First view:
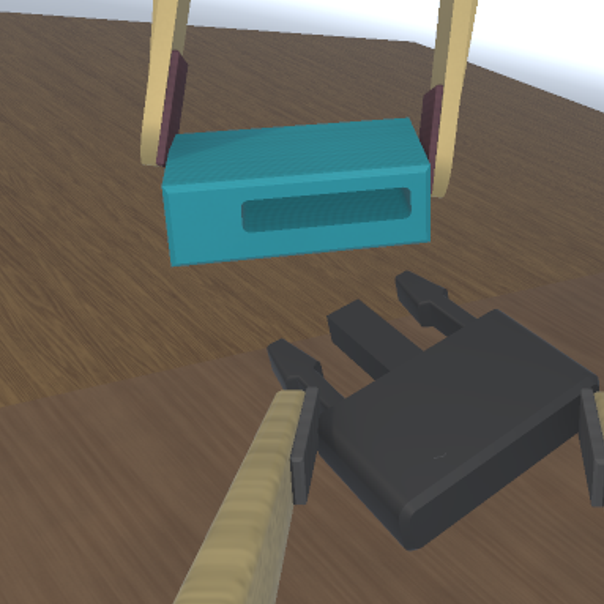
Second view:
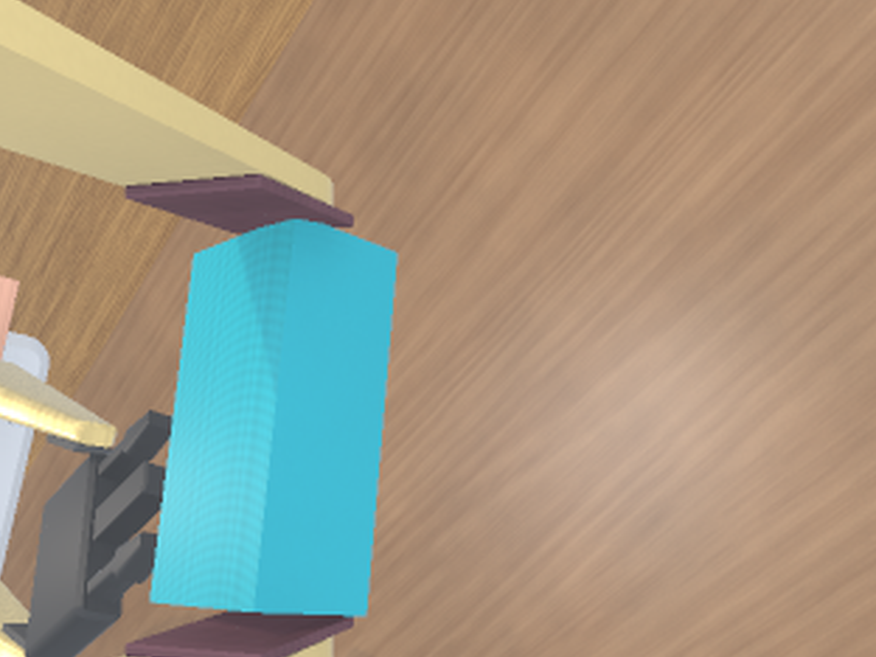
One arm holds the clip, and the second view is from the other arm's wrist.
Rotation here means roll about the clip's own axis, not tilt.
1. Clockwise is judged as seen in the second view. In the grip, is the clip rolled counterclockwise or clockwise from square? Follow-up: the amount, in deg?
9° clockwise

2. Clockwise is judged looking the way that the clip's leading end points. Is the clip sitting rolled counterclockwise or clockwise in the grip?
counterclockwise

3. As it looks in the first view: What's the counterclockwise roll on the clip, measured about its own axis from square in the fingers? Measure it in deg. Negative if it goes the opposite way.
+9

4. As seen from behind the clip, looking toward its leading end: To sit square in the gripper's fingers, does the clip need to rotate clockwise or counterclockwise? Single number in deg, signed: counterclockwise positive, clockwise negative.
-9
